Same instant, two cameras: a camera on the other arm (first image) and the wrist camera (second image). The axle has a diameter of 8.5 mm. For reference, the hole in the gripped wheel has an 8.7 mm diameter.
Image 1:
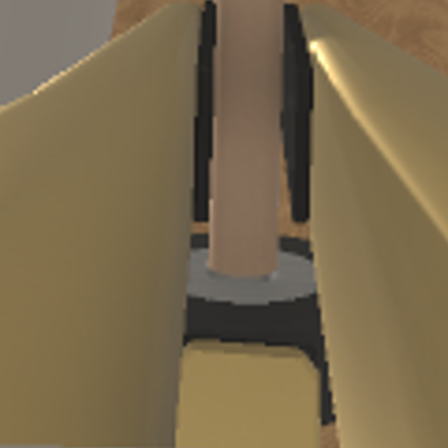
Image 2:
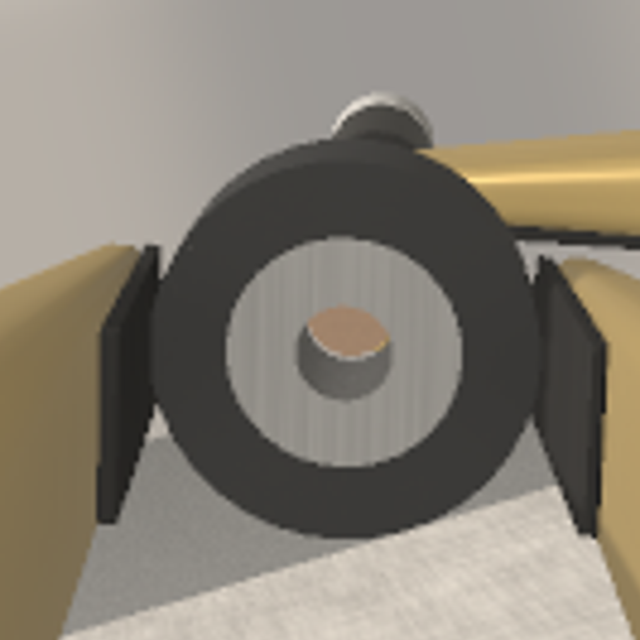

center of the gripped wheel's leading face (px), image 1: (242, 272)
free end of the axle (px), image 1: (242, 265)
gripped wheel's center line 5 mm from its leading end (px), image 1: (241, 313)
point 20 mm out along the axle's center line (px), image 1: (237, 428)
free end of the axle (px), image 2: (350, 313)
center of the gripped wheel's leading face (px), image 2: (350, 315)
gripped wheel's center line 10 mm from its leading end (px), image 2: (345, 347)
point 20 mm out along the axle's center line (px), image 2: (338, 379)
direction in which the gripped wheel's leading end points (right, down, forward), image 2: [0.05, -0.15, 0.99]
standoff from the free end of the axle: 0.9 mm
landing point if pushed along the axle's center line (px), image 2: (351, 313)
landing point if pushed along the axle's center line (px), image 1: (242, 265)
